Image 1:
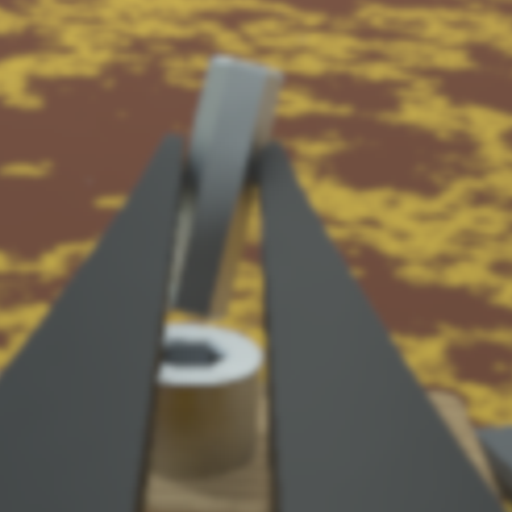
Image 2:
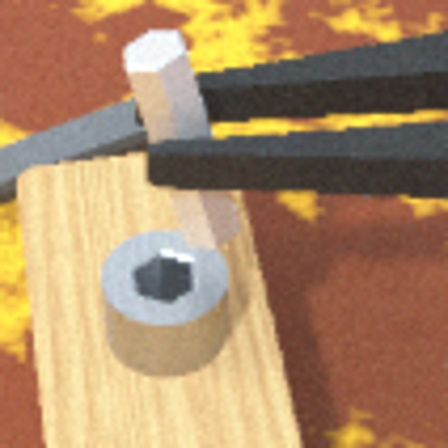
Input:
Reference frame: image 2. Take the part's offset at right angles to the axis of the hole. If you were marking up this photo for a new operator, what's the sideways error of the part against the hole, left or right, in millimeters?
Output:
Right, 7 mm

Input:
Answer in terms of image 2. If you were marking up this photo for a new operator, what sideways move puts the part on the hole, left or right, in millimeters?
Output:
Left, 7 mm

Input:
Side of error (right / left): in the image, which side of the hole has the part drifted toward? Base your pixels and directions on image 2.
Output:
Right

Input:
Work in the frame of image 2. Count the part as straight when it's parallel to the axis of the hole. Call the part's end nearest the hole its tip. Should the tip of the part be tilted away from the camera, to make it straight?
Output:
Yes

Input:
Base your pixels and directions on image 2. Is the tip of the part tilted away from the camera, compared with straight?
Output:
No

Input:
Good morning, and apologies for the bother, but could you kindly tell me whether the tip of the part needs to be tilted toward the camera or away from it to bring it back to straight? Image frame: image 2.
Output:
Away

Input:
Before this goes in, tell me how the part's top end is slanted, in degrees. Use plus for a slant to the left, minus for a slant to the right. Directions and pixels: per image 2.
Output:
+14.3°

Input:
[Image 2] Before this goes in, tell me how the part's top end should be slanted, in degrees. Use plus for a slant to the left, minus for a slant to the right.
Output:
-14.3°

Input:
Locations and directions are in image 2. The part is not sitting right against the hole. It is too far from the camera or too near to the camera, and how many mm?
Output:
Too far from the camera, by 1 mm.

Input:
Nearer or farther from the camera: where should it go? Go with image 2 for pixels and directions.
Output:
nearer

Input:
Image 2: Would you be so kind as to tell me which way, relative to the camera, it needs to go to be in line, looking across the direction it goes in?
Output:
Toward the camera
